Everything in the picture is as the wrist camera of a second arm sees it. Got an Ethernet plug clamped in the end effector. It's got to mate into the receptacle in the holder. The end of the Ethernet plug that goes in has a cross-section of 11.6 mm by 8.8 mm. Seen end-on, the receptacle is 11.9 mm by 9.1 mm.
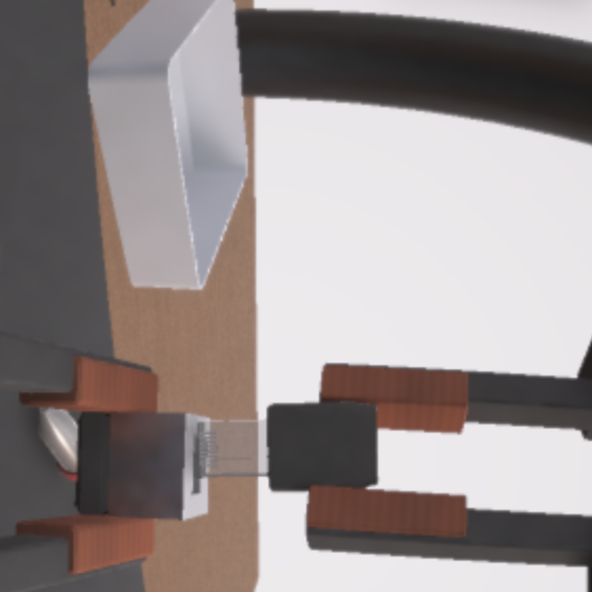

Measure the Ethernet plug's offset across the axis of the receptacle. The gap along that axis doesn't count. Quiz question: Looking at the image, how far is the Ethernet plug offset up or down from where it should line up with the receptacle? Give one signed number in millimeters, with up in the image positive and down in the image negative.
+3.7 mm
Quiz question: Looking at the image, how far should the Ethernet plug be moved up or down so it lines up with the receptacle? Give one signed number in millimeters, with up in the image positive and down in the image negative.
-3.7 mm
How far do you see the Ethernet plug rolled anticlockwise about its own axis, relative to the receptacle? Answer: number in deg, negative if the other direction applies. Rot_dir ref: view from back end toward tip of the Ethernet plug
5
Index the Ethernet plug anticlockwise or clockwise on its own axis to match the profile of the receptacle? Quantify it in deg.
5 deg clockwise
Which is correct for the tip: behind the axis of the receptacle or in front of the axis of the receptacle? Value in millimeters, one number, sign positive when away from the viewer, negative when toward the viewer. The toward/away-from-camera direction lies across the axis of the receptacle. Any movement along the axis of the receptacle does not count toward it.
1.9
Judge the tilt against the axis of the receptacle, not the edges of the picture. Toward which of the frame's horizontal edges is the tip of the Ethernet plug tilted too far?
Toward the bottom edge
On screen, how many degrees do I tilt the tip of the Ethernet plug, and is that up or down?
3°, up
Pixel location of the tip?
(201, 448)
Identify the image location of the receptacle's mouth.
(197, 466)
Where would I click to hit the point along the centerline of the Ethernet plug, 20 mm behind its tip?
(294, 446)
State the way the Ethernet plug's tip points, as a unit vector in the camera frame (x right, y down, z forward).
[-0.99, 0.02, 0.17]
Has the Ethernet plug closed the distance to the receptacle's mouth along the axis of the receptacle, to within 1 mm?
yes
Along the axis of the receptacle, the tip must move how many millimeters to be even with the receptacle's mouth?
0.4 mm
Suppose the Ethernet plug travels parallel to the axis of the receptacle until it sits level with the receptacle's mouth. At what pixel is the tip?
(199, 448)
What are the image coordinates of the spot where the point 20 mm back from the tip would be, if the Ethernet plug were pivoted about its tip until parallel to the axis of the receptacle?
(294, 451)
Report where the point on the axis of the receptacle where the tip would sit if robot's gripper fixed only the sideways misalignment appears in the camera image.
(199, 466)
